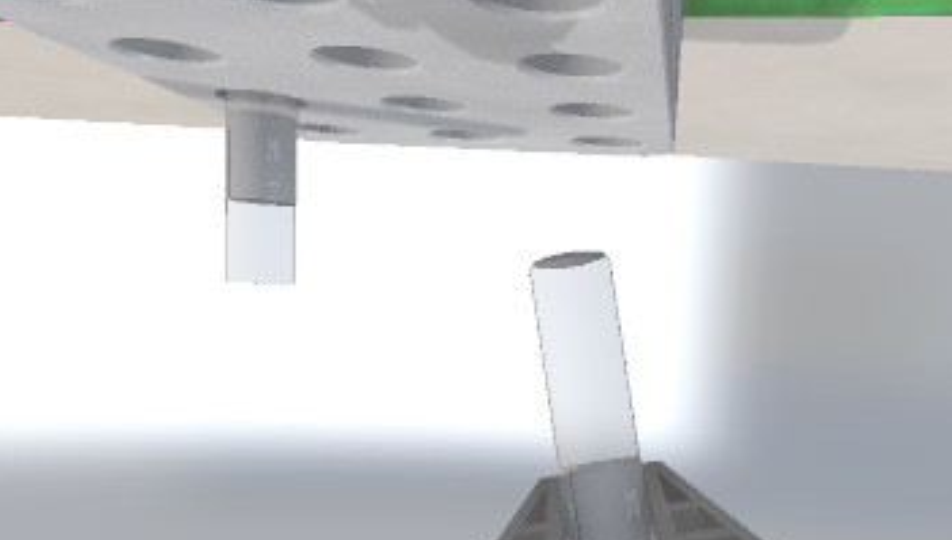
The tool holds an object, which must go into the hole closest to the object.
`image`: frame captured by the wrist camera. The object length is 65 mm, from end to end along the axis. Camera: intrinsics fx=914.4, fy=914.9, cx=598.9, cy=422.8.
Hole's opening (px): (572, 69)
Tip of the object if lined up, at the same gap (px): (562, 259)
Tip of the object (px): (568, 260)
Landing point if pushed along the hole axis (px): (579, 70)

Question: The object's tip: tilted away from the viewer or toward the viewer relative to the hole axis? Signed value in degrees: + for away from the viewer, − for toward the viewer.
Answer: +9

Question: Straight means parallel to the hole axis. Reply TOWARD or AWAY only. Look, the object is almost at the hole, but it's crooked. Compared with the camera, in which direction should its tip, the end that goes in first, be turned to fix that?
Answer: TOWARD
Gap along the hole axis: 28.8 mm
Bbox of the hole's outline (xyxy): [521, 55, 623, 81]

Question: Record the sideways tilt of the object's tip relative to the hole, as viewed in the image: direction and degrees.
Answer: Left, 12°
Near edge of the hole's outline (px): (572, 55)
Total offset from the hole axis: 1.3 mm
